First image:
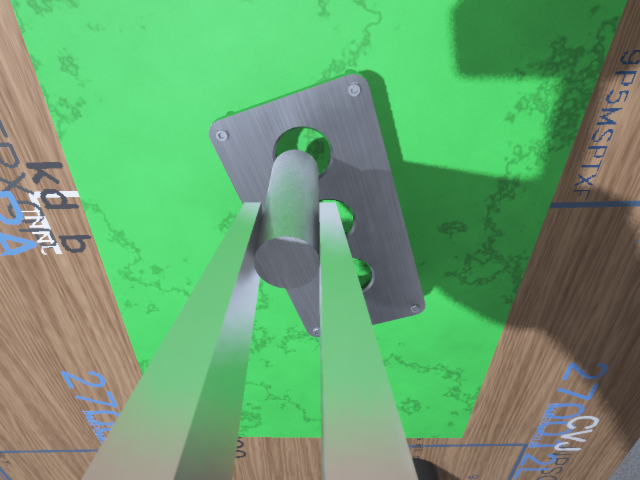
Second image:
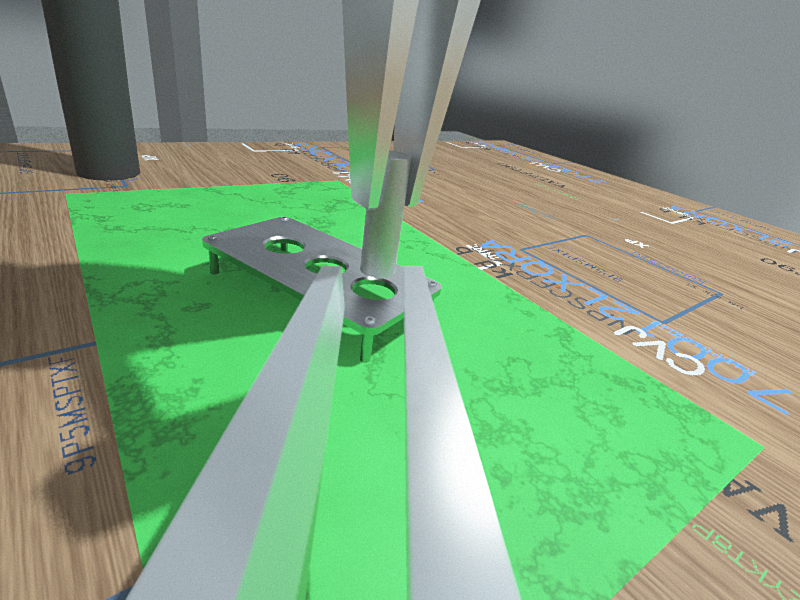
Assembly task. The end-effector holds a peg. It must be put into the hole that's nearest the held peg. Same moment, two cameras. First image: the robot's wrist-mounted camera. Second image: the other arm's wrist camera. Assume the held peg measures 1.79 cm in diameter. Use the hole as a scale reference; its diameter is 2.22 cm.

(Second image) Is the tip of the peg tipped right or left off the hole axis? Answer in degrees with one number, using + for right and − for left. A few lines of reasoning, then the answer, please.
Tip at (377, 270)
50 mm back along its center line: (389, 172)
If it were straight, that would be at (389, 172)
The difference has a component of 0.0 px right
At about 2.2 px/mm, that's 0.0 / 2.2 = 0.0 mm
Its tail end leans asin(0.0 / 50) = 0° that way
Answer: 0
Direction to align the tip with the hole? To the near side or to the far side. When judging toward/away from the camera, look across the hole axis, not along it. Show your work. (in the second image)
The second image: tip at (377, 270), hole at (374, 287)
The first image: tip at (295, 171), hole at (303, 156)
Let g be the gap along the axis, d the offset away from the second image's camera, and s the offset to the right in the second image
s ≈ 0.6 mm
In the second image it looks 9.1 mm out along the axis: 0.88 g + 0.48 d = 9.1
In the first image it looks 6.0 mm out along the axis: 0.4 g + 0.78 d - 0.48 s = 6.0
Solving: g = 8.3 mm, d = 3.8 mm
Answer: Near side
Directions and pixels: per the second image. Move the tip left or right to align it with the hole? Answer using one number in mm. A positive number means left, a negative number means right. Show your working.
Tip at (377, 270), hole at (374, 287)
Gap along the axis ≈ 8.2 mm
Pushed straight in, it lands at (375, 284)
Its miss has a component of 1.2 px right
Scale that way ≈ 1.95 px/mm
Offset = 1.2 / 1.95 = 0.6 mm
Answer: +0.6
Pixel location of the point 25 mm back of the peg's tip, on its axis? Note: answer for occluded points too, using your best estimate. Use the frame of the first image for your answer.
(292, 203)
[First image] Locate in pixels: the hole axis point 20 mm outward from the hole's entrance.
(301, 178)
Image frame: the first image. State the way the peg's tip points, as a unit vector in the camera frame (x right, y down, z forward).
[0.00, -0.56, 0.83]
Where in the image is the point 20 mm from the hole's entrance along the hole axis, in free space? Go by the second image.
(378, 251)
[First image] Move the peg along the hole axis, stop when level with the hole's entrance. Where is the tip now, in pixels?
(296, 162)
